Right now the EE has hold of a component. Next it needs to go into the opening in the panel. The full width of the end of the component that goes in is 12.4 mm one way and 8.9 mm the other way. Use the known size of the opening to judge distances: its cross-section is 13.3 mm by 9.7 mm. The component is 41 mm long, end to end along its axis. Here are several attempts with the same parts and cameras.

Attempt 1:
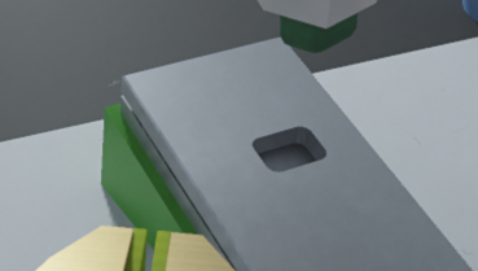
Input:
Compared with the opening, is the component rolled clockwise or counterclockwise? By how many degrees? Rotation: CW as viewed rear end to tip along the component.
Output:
19.5° counterclockwise
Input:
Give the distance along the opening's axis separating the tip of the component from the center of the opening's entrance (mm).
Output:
26.5

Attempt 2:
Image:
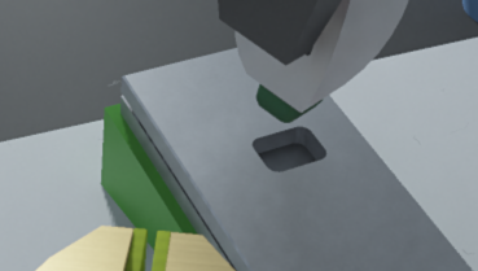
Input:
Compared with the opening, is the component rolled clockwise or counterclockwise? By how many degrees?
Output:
20.6° counterclockwise
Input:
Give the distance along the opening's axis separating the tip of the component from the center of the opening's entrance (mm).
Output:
8.6

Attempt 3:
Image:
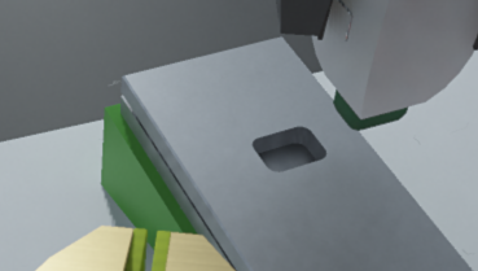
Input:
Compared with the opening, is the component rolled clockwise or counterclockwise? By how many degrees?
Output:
2.7° clockwise
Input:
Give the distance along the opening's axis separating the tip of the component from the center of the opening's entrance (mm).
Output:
10.5

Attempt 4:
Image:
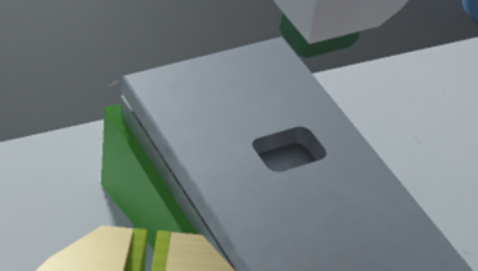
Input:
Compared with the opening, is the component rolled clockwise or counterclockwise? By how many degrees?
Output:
0.0°
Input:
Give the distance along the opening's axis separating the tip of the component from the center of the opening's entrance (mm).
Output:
26.2

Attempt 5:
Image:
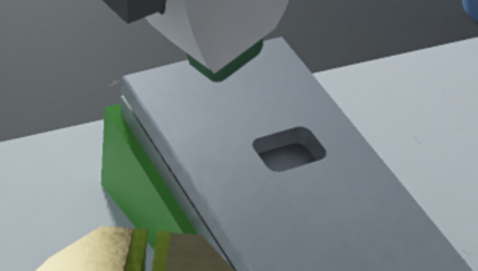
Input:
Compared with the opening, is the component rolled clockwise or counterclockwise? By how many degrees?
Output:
11.1° counterclockwise
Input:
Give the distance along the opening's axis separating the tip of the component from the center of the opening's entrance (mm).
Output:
17.7

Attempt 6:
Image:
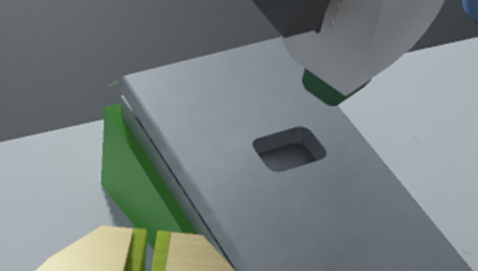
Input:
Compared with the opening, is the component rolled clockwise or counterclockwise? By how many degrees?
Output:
18.4° counterclockwise
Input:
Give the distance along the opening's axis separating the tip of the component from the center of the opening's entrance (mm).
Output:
12.9

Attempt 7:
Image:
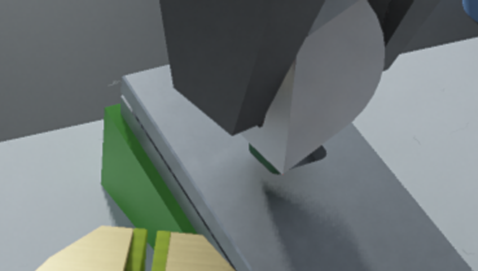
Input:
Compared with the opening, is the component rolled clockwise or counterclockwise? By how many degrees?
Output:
13.5° counterclockwise
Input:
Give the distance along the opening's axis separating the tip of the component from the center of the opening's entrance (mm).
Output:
2.2

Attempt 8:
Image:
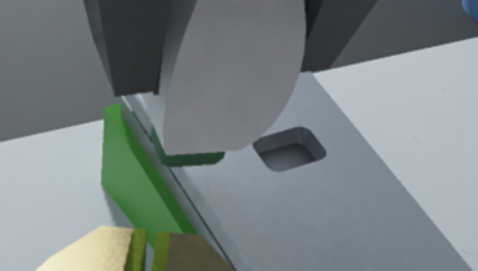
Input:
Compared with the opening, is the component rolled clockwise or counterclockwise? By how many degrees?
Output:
9.4° clockwise
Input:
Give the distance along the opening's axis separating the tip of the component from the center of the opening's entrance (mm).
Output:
6.6
